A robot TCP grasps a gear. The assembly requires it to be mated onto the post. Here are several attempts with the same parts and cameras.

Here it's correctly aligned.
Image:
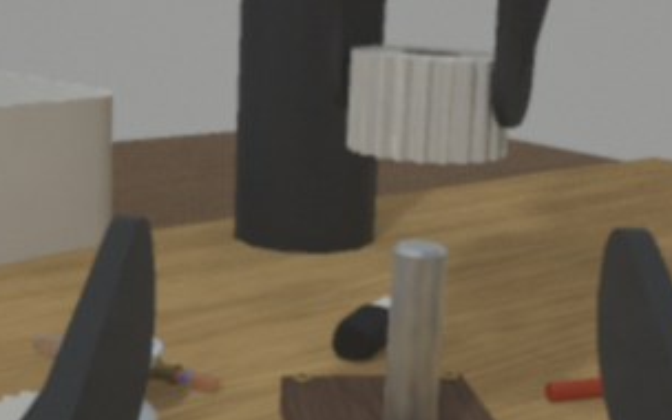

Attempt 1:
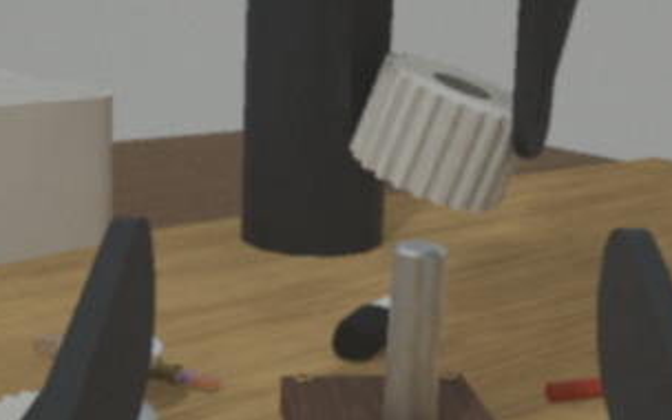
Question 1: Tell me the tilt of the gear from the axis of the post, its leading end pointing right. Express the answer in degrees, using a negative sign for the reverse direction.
-18
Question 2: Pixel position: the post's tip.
[420, 245]

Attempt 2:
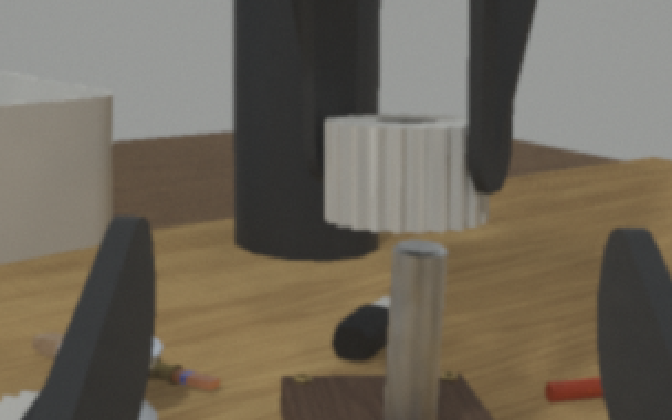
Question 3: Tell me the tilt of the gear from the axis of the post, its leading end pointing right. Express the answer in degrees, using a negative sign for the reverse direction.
3
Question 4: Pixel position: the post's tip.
[420, 245]

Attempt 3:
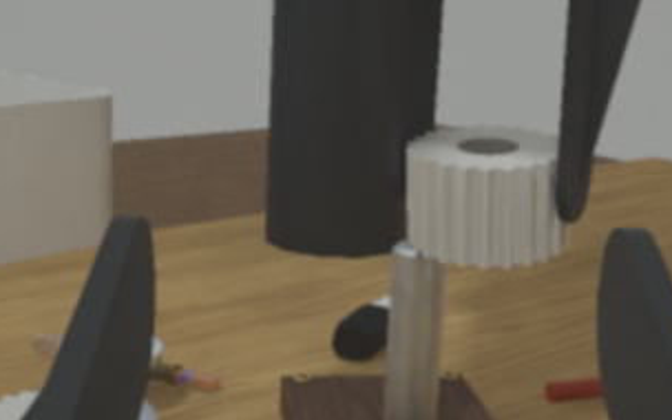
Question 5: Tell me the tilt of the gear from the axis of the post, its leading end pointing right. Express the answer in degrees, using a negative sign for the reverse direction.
3
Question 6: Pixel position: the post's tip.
[420, 245]

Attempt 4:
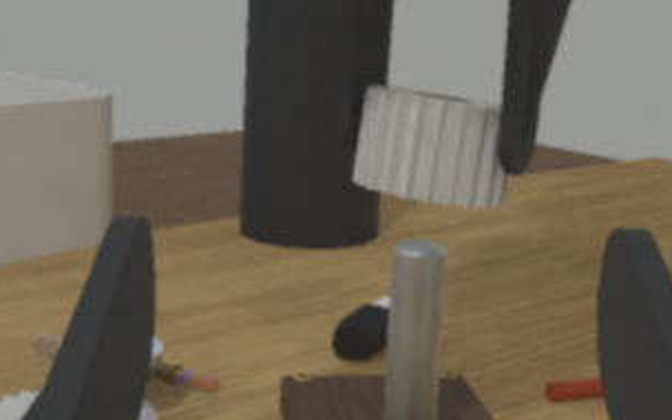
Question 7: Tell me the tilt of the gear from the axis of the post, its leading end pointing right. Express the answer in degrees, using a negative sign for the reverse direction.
-6
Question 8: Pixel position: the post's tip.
[420, 245]

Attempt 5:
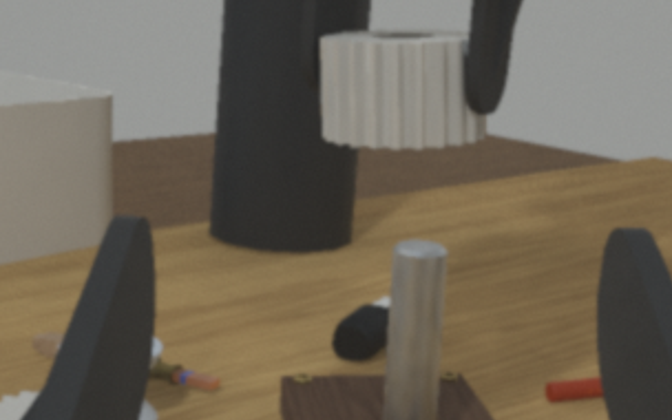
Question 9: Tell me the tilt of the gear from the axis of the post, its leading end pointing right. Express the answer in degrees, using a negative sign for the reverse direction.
4
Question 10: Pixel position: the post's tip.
[420, 245]

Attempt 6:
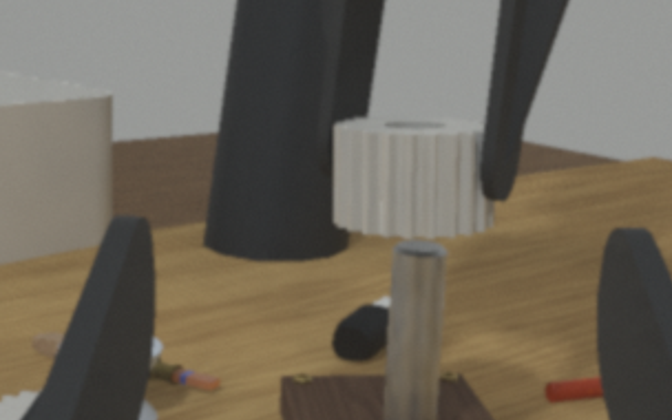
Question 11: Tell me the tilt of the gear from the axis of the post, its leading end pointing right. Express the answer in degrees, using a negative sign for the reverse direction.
2
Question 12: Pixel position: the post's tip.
[420, 245]

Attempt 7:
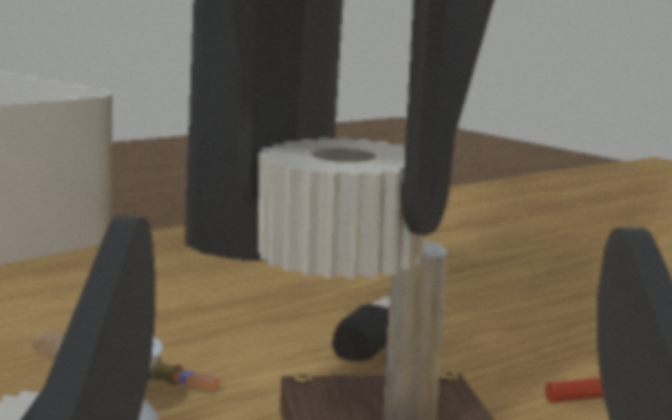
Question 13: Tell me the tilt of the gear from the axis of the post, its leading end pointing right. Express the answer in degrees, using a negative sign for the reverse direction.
1
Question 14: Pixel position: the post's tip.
[420, 245]
